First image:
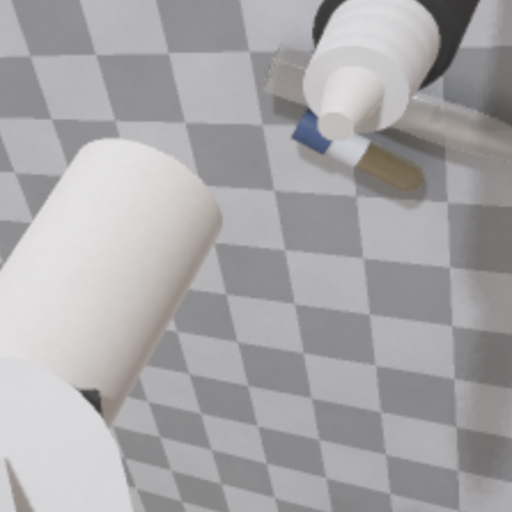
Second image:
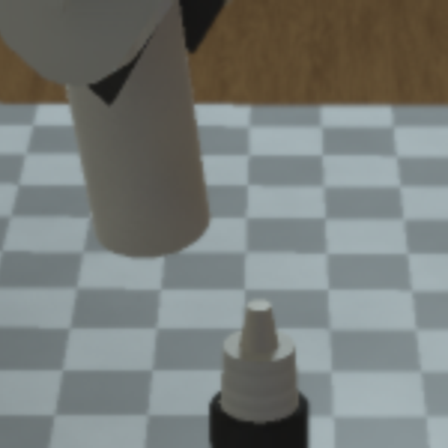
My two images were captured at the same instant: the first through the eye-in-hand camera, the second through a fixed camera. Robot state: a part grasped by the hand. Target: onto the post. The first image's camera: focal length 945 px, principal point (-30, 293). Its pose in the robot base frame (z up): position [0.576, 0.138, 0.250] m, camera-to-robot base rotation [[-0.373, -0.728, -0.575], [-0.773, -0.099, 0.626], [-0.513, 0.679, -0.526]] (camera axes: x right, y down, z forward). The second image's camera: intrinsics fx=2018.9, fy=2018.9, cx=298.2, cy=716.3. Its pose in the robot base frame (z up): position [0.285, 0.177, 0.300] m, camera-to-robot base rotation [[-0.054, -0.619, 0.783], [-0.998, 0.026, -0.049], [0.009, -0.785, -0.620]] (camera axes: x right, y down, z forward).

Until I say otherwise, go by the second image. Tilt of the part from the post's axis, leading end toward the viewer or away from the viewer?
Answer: away
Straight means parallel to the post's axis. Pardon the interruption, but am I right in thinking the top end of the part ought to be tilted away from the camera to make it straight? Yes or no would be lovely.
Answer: Yes
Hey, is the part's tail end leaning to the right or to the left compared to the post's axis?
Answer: left
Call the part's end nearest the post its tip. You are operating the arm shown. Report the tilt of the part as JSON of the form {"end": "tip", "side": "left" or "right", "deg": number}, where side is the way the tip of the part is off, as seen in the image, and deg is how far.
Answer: {"end": "tip", "side": "right", "deg": 6}
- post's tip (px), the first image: (335, 126)
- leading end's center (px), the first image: (148, 193)
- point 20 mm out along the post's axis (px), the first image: (256, 275)
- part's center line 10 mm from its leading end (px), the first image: (96, 277)
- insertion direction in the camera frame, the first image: [0.51, -0.68, 0.53]
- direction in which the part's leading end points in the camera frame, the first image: [0.52, -0.78, 0.35]
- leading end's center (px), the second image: (152, 224)
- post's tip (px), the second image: (259, 305)
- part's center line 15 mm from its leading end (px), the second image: (135, 121)
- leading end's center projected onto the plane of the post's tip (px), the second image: (155, 304)
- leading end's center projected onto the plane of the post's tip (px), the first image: (195, 122)
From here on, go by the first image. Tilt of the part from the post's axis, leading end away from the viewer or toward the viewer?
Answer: toward
